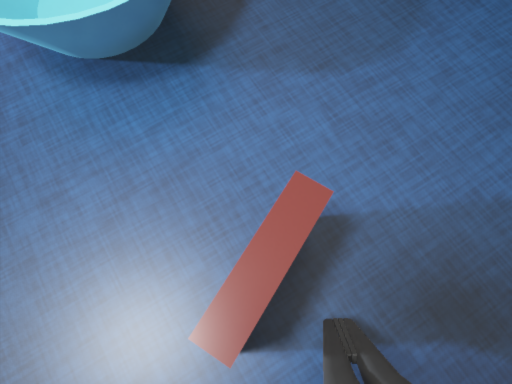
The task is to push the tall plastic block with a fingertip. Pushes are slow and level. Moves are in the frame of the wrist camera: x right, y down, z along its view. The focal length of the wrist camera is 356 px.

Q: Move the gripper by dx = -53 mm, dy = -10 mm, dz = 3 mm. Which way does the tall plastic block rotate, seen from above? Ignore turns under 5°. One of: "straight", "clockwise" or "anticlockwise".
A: clockwise

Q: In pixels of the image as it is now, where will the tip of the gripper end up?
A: (213, 296)
